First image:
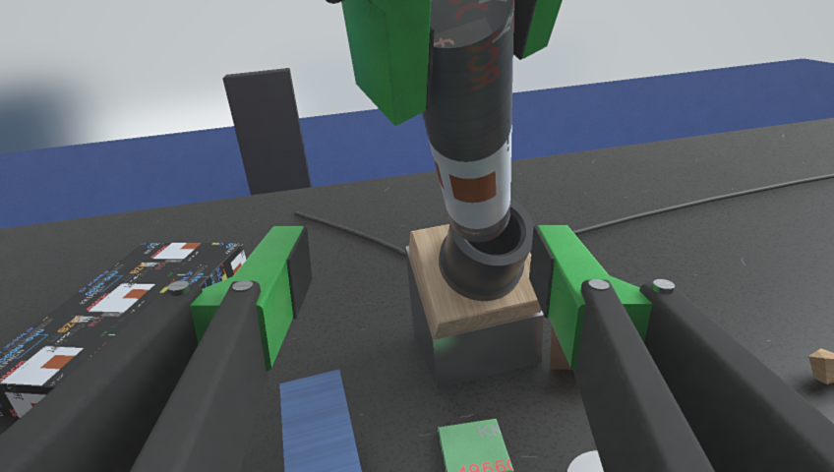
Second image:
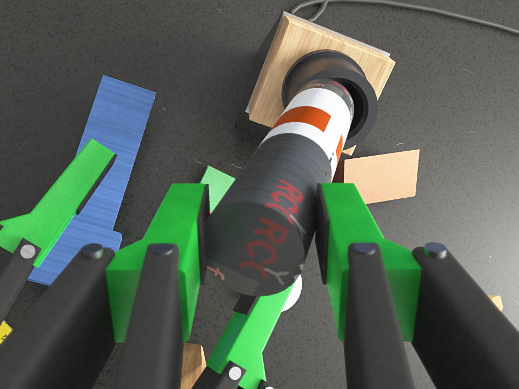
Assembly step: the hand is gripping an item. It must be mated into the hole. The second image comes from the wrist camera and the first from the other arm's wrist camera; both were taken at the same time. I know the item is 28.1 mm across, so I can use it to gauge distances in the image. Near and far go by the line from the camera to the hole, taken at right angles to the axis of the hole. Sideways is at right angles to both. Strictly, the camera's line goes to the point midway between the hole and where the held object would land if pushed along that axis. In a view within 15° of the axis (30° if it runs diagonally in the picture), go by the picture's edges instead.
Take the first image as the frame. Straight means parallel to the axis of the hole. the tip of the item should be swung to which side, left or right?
left

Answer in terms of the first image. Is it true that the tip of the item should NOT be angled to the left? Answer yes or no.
no

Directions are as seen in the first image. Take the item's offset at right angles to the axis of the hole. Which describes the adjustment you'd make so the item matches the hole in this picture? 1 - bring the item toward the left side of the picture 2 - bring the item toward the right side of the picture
2

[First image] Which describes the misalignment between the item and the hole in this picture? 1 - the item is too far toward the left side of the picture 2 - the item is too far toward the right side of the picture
1

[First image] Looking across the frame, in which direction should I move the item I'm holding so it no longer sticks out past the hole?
To the right.

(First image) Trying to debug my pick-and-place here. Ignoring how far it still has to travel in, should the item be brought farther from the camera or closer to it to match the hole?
Farther

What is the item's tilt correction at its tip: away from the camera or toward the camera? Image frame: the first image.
The tip needs 14° toward the camera.
